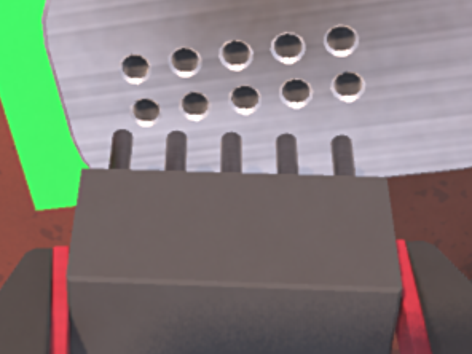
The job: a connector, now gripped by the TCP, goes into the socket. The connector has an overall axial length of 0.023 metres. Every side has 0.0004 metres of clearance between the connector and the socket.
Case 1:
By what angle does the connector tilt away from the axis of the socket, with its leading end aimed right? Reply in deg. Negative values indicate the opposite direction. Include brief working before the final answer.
Leading end at (230, 162)
20 mm back along its center line: (229, 308)
If it were straight, that would be at (213, 295)
The difference has a component of 17.9 px right
At about 12.13 px/mm, that's 17.9 / 12.13 = 1.5 mm
Its tail end leans asin(1.5 / 20) = 4° that way, so its leading end points left
Final answer: -4
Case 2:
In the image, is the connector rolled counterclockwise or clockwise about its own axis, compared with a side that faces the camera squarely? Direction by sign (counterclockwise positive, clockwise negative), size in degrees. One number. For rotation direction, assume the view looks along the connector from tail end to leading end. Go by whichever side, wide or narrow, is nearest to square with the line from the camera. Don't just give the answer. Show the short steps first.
Across its leading end, its midline runs from (113, 158) to (349, 165)
Square to the camera, that would run from (113, 162) to (349, 162)
So it's rolled about 2° clockwise
Final answer: -2
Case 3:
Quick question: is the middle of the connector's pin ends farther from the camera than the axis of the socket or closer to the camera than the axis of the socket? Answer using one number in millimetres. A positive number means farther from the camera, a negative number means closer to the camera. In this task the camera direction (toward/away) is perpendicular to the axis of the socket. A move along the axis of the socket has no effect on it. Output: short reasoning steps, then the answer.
Leading end at (230, 162), socket at (240, 77)
Gap along the axis ≈ 9.2 mm
Pushed straight in, it lands at (236, 111)
Its miss has a component of 34.4 px farther from the camera
Scale that way ≈ 8.71 px/mm
Offset = 34.4 / 8.71 = 3.9 mm
Final answer: +3.9
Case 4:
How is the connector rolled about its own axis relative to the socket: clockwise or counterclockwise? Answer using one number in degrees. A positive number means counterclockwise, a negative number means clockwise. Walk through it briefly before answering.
Across its leading end, its midline runs from (113, 158) to (349, 165)
Matched to the socket, that would run from (116, 178) to (348, 144)
So it's rolled about 13° clockwise
Final answer: -13
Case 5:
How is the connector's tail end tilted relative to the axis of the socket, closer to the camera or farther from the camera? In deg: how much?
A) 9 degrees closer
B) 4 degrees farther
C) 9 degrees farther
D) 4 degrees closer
B
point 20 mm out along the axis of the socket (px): (225, 192)
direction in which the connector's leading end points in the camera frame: [0.08, -0.64, 0.76]
